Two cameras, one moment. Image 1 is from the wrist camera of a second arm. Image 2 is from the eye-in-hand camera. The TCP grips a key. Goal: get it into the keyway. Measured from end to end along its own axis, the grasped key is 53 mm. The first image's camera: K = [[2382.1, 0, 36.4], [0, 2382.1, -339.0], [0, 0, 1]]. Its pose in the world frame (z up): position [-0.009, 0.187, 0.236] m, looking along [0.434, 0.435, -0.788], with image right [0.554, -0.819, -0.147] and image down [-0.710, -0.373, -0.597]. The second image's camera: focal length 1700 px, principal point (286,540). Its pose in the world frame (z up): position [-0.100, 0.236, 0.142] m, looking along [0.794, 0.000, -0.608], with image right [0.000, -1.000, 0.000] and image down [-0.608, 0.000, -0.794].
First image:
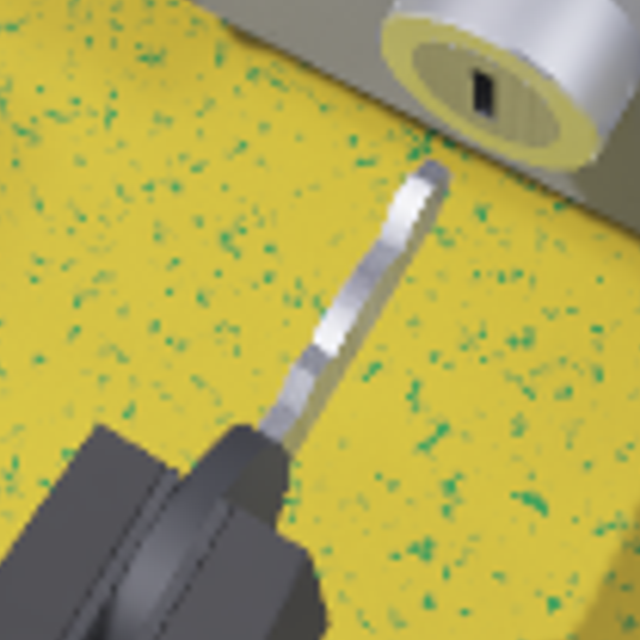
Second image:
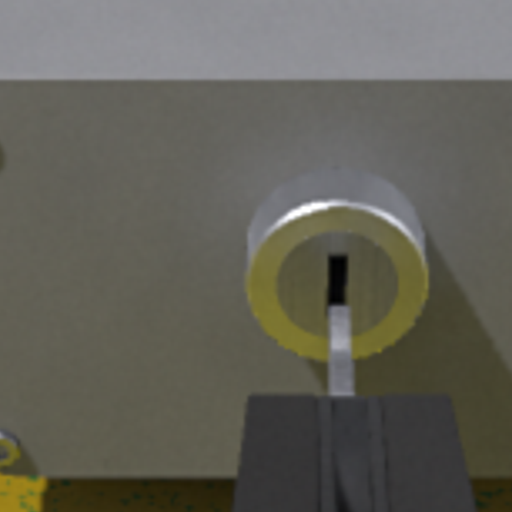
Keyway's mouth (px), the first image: (484,94)
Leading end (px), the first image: (439,169)
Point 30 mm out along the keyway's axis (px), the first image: (309,386)
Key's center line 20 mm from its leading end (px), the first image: (320,366)
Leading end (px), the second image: (338,320)
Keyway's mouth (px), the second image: (337,286)
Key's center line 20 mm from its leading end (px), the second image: (342,418)
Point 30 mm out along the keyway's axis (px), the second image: (344,428)
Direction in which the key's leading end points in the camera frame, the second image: [0.00, -0.61, 0.79]
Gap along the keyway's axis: 8 mm
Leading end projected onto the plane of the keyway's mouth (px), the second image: (337,285)
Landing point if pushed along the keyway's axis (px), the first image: (484,94)
